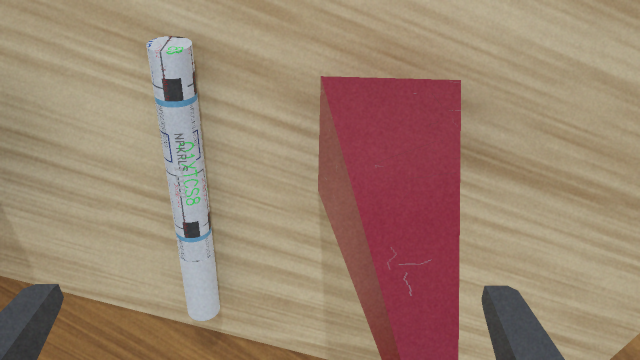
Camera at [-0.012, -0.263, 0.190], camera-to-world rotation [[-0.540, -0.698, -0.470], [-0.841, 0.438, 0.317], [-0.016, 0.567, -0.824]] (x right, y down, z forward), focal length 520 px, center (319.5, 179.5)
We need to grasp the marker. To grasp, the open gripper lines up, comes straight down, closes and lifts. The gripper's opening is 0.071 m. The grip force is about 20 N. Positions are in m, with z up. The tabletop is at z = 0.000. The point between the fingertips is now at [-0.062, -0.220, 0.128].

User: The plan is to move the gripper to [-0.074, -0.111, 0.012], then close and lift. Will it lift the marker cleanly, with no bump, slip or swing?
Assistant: No
